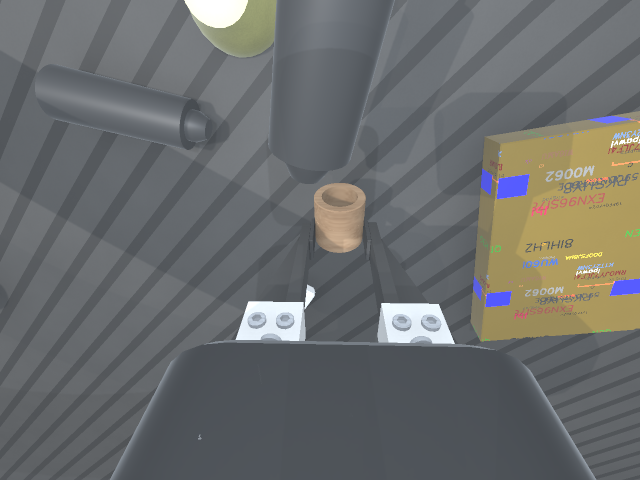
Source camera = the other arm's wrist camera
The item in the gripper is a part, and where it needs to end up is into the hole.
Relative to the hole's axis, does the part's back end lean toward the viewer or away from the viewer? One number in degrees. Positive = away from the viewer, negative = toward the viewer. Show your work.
If it were straight, the part would be seen about 60° from end-on
It's seen about 59° from end-on
Its back end leans 60 - 59 = 1° toward the viewer, so its tip points away from the viewer
Answer: -1
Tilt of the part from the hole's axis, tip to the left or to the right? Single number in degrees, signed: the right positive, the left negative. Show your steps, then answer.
Tip at x=305, y=175
30 mm back along its center line: x=322, y=74
If it were straight, that would be at x=298, y=71
The difference has a component of 23.7 px to the right
At about 3.9 px/mm, that's 23.7 / 3.9 = 6.1 mm
Its back end leans asin(6.1 / 30) = 12° that way, so its tip points to the left
Answer: -12
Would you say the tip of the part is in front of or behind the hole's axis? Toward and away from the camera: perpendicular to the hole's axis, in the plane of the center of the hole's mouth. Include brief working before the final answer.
Tip at x=305, y=175, hole at x=339, y=196
Gap along the axis ≈ 25.8 mm
Pushed straight in, it lands at x=309, y=235
Its miss has a component of 38.3 px toward the viewer
Scale that way ≈ 1.48 px/mm
Offset = 38.3 / 1.48 = 25.9 mm
Answer: In front
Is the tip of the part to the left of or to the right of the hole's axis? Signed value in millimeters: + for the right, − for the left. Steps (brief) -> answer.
Tip at x=305, y=175, hole at x=339, y=196
Gap along the axis ≈ 25.8 mm
Pushed straight in, it lands at x=309, y=235
Its miss has a component of 30.4 px to the left
Scale that way ≈ 2.42 px/mm
Offset = 30.4 / 2.42 = 12.6 mm
Answer: -12.6
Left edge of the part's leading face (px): x=290, y=172
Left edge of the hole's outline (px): x=321, y=196
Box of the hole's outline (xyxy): [321, 186, 357, 206]
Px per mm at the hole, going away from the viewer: 1.3
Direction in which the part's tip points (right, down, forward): [-0.18, 0.72, 0.67]
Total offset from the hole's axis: 28.9 mm
